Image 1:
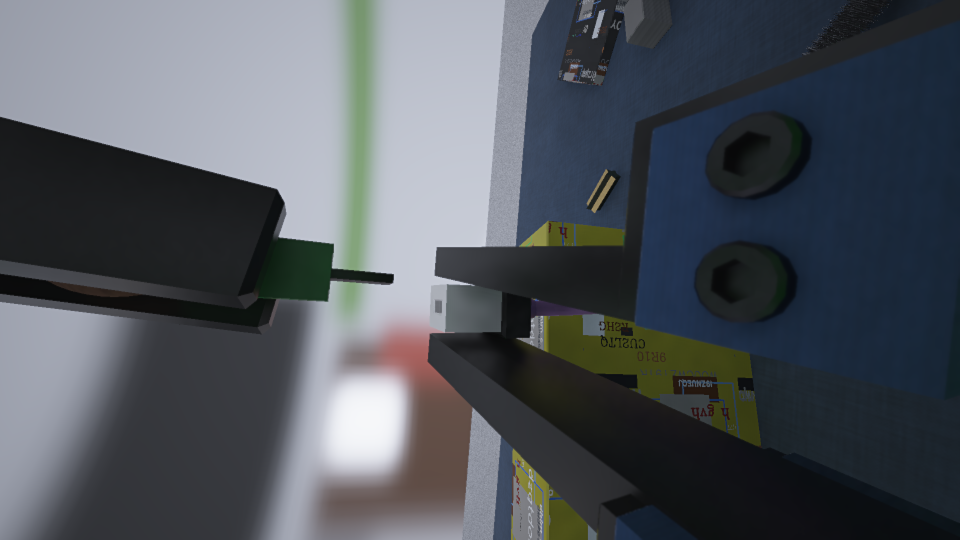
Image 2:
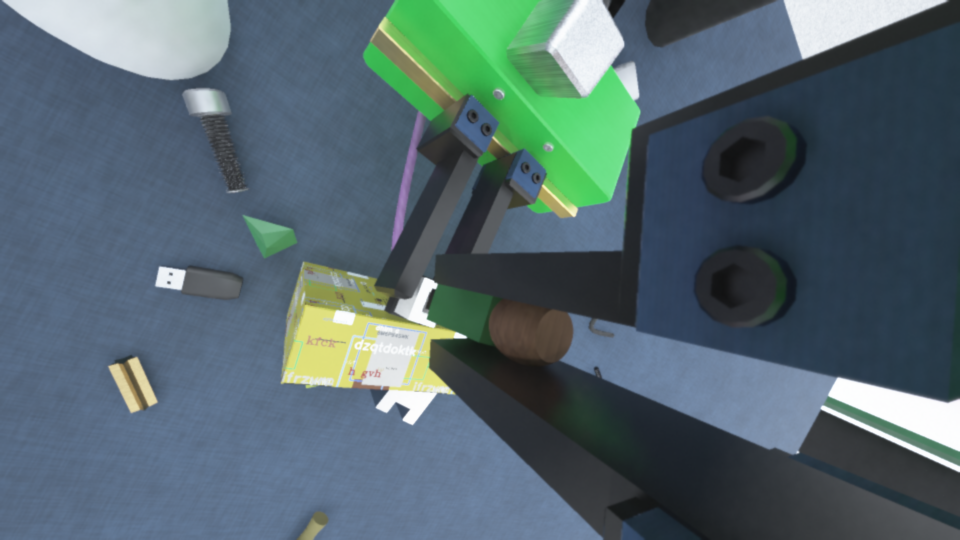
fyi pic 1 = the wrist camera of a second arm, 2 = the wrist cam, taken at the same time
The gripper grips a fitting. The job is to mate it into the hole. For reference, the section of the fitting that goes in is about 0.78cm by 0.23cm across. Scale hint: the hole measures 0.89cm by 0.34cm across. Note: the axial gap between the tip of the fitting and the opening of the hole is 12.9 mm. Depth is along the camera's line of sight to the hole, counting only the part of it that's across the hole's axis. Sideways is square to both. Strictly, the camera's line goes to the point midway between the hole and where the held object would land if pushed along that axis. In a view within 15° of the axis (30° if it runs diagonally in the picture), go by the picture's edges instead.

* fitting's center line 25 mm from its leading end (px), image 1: [280, 270]
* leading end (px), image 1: [391, 279]
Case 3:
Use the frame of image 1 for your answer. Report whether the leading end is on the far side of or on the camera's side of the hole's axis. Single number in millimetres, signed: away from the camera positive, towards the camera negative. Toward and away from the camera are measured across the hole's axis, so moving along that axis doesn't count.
-2
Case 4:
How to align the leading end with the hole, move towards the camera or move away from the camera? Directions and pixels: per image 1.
away
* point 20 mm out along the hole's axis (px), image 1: [360, 305]
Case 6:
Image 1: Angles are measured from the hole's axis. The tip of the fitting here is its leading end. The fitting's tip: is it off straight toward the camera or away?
Away, by 2°.
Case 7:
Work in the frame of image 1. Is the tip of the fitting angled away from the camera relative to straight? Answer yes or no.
yes
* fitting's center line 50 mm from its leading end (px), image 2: [519, 325]
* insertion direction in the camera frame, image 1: [0.93, 0.06, 0.36]
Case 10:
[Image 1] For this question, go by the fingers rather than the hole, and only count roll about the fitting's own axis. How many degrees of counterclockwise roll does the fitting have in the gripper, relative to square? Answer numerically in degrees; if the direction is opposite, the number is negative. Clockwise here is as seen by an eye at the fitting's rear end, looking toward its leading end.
-16
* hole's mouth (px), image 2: [429, 303]
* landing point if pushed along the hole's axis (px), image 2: [416, 293]
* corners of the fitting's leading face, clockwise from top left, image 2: [431, 287], [437, 289], [430, 310], [424, 308]
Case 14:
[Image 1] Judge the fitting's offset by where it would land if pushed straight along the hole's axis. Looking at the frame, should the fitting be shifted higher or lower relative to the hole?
Lower
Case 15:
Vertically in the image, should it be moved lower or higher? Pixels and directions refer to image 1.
Lower
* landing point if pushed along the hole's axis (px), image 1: [440, 282]
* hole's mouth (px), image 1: [437, 306]
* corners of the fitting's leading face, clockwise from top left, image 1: [389, 276], [394, 273], [393, 283], [388, 285]
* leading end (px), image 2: [431, 299]
